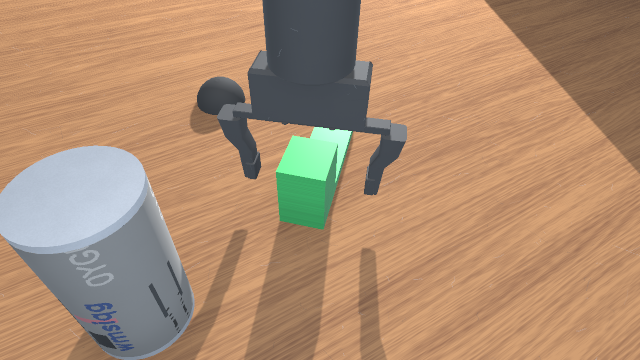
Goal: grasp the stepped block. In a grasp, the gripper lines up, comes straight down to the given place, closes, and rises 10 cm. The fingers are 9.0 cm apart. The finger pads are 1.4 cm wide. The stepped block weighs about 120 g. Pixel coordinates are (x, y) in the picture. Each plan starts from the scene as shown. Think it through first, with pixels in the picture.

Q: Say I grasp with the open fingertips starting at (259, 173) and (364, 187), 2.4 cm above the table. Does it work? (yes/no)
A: Way in: clear.
The fingers overlap it by 3.3 cm from their tips.
Width at the pads: 3.8 cm
Once gripped, the pads press on it head-on.
Weight: about 120 g
Center of mass: (314, 172), 1.1 cm horizontally from the middle of where it's gripped
The pads can hold that.
Answer: yes

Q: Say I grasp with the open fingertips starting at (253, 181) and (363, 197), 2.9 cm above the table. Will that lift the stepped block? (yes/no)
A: Way in: clear.
The fingers overlap it by 2.8 cm from their tips.
Width at the pads: 3.8 cm
Once gripped, the pads press on it head-on.
Weight: about 120 g
Center of mass: (314, 172), 2.8 cm horizontally from the middle of where it's gripped
The pads can hold that.
Answer: yes

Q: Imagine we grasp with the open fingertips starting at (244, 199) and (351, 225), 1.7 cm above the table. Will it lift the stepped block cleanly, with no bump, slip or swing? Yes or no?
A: Way in: clear.
The fingers overlap it by 4.0 cm from their tips.
Width at the pads: 3.7 cm
Once gripped, the pads press on it head-on.
Weight: about 120 g
Center of mass: (314, 172), 4.1 cm horizontally from the middle of where it's gripped
The pads can hold that.
Answer: Yes

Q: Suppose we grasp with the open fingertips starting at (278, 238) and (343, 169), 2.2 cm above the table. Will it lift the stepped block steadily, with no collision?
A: Way in: clear.
The fingers overlap it by 3.5 cm from their tips.
Width at the pads: 4.7 cm
Once gripped, the pads press on it about 10° from head-on.
Weight: about 120 g
Center of mass: (314, 172), 2.4 cm horizontally from the middle of where it's gripped
The pads can hold that.
Answer: Yes

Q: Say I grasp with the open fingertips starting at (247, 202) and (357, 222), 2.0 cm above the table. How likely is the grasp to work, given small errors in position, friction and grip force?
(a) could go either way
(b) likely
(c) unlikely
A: Way in: clear.
The fingers overlap it by 3.7 cm from their tips.
Width at the pads: 3.7 cm
Once gripped, the pads press on it head-on.
Weight: about 120 g
Center of mass: (314, 172), 4.1 cm horizontally from the middle of where it's gripped
The pads can hold that.
Answer: b
